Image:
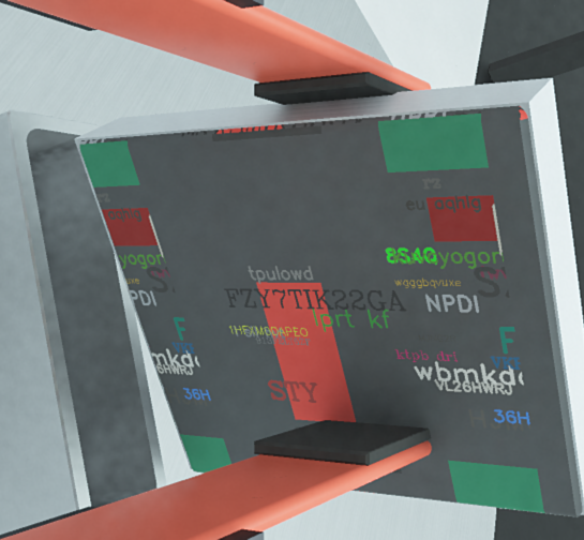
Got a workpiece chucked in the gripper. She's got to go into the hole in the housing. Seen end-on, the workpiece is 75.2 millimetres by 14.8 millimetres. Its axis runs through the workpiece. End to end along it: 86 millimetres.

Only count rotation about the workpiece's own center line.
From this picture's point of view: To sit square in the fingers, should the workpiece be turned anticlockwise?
No

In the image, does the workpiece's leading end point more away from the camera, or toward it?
Away
